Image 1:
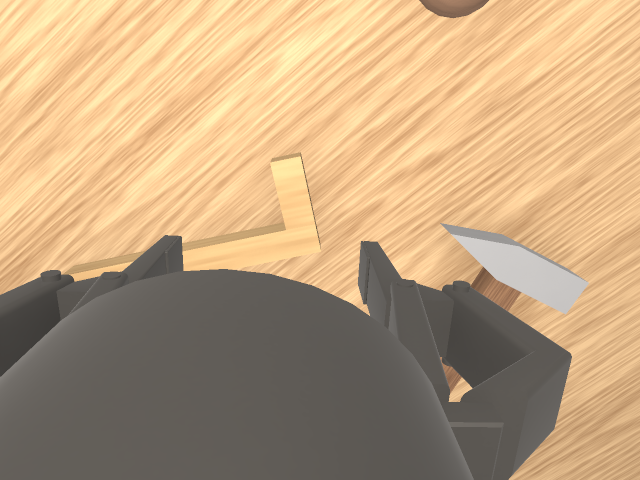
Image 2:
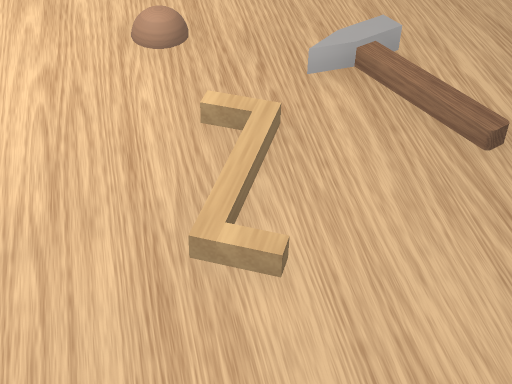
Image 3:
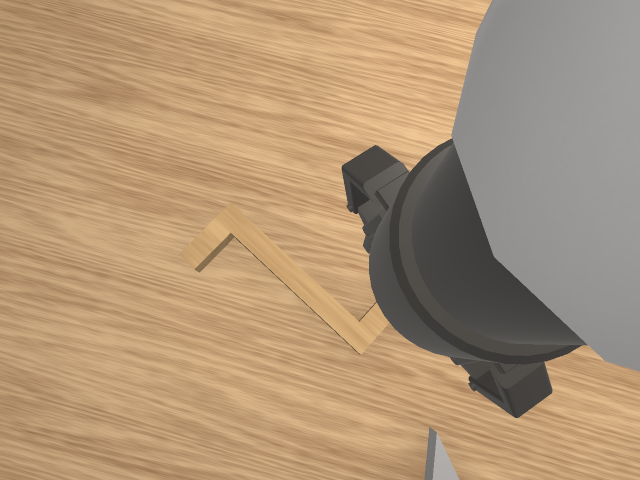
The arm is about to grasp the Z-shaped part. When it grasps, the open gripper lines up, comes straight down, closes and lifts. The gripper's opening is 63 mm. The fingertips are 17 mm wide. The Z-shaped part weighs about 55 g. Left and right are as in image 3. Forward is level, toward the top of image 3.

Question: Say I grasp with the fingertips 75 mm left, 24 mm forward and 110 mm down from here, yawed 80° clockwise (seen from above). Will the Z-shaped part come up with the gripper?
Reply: No.
